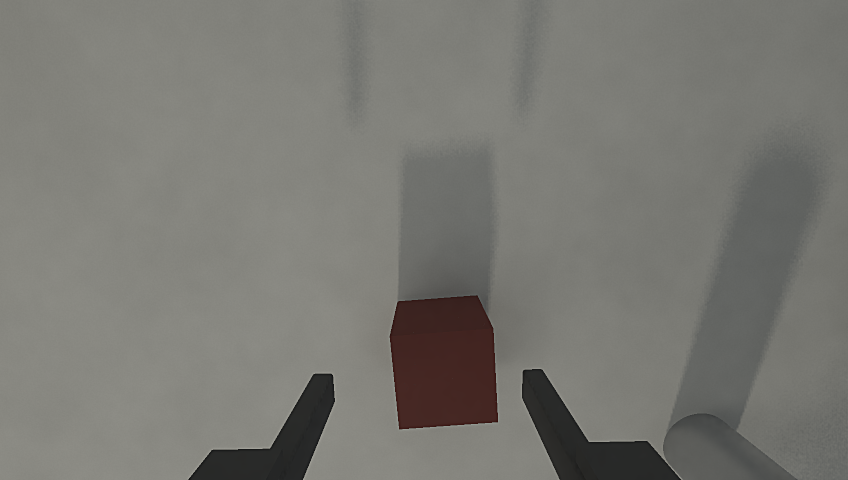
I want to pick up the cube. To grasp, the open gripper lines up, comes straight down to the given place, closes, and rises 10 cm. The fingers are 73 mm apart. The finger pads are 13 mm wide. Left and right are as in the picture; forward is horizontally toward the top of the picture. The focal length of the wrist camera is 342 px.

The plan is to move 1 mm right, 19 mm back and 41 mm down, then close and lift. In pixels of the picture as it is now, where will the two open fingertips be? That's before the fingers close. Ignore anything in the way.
[359, 374] and [500, 371]

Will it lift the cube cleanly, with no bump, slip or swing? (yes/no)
yes

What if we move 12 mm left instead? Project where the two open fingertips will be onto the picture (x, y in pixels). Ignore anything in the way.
[305, 386] and [491, 382]

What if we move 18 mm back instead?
[336, 428] and [519, 424]

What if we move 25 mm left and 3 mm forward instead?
[270, 380] and [457, 376]
